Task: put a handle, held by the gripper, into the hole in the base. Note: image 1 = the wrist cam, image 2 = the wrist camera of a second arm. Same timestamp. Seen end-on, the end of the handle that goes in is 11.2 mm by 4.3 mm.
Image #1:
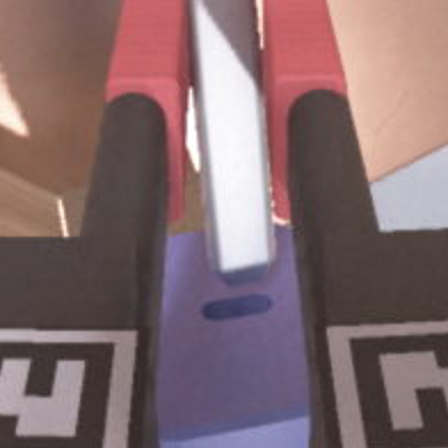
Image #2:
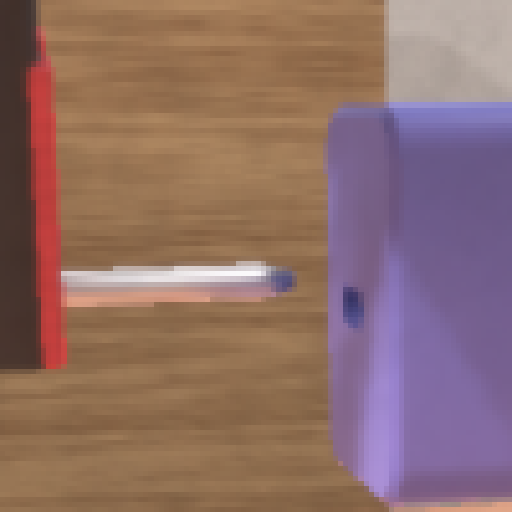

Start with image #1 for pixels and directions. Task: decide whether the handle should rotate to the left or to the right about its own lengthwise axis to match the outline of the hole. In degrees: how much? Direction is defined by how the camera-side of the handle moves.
1° left

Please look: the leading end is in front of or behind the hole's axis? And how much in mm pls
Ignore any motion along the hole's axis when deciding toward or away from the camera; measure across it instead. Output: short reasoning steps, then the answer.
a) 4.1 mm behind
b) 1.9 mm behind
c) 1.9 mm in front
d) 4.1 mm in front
Image #1: leading end at (244, 278), hole at (237, 307)
Image #2: leading end at (289, 279), hole at (352, 307)
Let g be the gap along the axis, d the offset away from image #1's camera, and s the offset to the right in image #1
s ≈ 1.5 mm
In image #1 it looks 4.7 mm out along the axis: 0.79 g + 0.61 d = 4.7
In image #2 it looks -4.4 mm across the axis (down is positive): 0.95 d - 0.32 s = -4.4
Solving: g = 9.1 mm, d = -4.1 mm
Final answer: d

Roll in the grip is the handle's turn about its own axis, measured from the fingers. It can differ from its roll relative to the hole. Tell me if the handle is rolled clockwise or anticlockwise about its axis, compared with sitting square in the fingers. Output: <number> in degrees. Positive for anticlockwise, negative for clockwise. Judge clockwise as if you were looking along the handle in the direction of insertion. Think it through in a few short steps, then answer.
Across its leading end, its midline runs from (225, 282) to (263, 274)
Square in the fingers, that would run from (224, 280) to (264, 277)
So it's rolled about 13° anticlockwise
Final answer: 13

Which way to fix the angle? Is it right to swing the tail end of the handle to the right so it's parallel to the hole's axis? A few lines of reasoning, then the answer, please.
Leading end at (244, 278)
30 mm back along its center line: (230, 121)
If it were straight, that would be at (236, 120)
The difference has a component of 6.2 px to the left
At about 6.52 px/mm, that's 6.2 / 6.52 = 1.0 mm
Its tail end leans asin(1.0 / 30) = 2° that way, so its leading end points to the right
Final answer: yes
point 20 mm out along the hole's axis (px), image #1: (231, 211)
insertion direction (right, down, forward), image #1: [0.04, 0.94, 0.35]
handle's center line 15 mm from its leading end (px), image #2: (188, 284)
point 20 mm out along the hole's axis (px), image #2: (218, 313)
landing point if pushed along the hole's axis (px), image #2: (350, 277)
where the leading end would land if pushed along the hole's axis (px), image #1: (246, 321)

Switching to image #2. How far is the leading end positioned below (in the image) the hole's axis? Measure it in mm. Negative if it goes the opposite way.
-4.4
